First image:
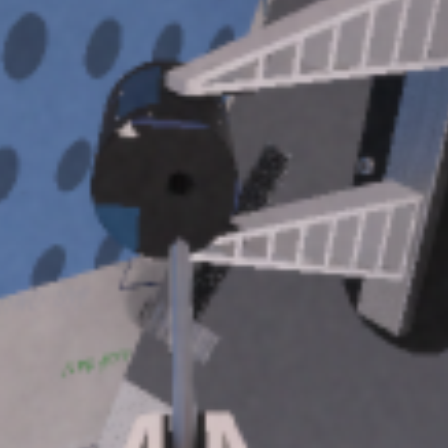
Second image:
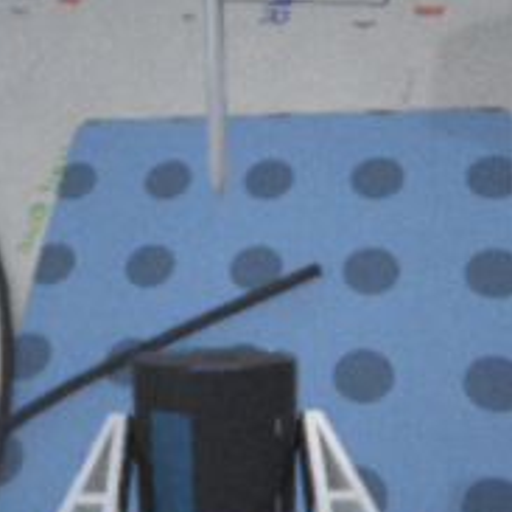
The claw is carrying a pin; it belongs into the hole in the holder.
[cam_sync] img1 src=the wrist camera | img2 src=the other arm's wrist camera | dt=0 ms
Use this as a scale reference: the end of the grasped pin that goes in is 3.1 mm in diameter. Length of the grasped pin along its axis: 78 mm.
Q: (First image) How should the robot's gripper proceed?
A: It's lined up and straight, so slide it straight in.
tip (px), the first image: (180, 238)
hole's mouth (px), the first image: (179, 185)
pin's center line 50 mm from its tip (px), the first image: (183, 399)
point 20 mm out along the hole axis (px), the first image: (180, 226)
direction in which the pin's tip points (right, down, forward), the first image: [0.00, -0.58, 0.81]
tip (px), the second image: (218, 202)
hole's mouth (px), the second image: (221, 357)
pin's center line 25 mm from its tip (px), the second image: (214, 32)
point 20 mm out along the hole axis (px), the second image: (219, 235)
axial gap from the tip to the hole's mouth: 25 mm
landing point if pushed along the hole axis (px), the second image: (220, 357)
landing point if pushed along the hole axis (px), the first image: (178, 185)
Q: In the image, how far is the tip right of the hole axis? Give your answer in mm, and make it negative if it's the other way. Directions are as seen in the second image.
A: 0
